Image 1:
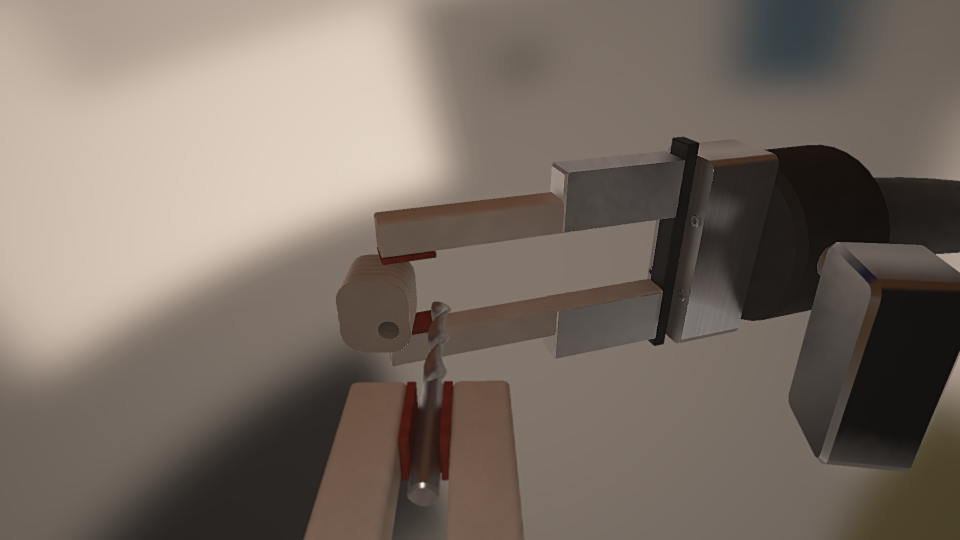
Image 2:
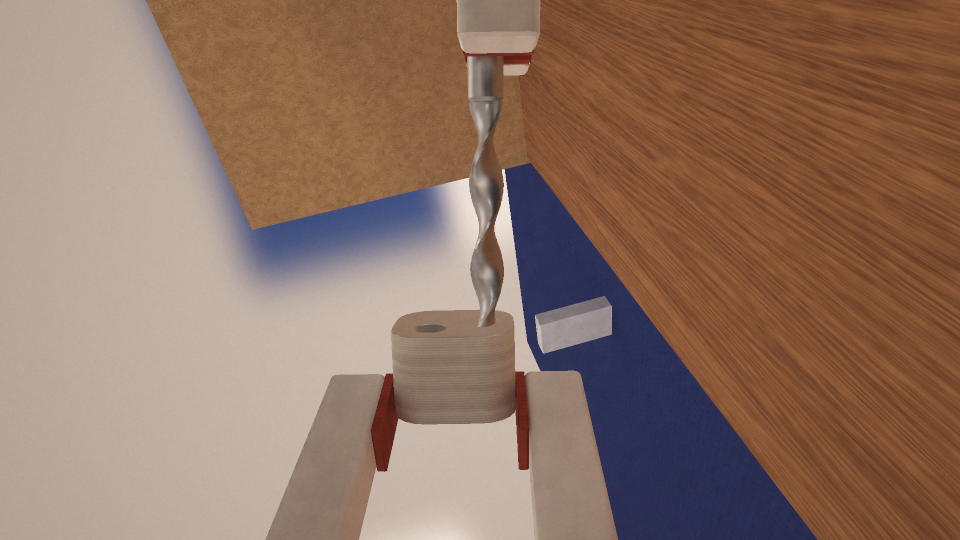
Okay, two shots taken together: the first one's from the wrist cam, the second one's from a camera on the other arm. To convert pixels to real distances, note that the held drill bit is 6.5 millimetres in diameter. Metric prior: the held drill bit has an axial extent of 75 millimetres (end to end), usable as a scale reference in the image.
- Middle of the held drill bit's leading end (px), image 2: [487, 322]
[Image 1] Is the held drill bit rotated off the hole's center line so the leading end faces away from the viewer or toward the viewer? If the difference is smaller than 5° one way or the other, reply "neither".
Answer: neither
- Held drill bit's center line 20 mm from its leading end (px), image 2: [486, 220]
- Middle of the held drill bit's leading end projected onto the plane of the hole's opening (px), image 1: [442, 296]
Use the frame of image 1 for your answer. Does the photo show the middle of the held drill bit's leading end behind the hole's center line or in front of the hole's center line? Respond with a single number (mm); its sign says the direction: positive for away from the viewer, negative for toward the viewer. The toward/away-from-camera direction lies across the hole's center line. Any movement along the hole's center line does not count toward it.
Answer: -18
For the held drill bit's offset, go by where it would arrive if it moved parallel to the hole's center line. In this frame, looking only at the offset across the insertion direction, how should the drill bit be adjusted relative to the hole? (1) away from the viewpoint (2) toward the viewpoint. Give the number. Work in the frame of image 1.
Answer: 1
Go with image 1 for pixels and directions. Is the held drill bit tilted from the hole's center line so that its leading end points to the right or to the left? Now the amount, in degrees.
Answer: 1.0° left
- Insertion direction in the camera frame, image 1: [0.00, -0.46, 0.89]
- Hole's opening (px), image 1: [388, 330]
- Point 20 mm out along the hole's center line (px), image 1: [378, 367]
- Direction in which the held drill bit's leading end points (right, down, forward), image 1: [-0.02, -0.44, 0.90]
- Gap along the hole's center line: 6 mm
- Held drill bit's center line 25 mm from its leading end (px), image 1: [437, 351]
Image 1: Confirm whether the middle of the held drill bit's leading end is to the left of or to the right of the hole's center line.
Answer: Right
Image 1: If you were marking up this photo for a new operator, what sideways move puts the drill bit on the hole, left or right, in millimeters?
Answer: Left, 15 mm
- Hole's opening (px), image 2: [430, 327]
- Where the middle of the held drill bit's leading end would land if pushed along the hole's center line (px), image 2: [488, 353]
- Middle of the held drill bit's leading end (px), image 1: [441, 306]
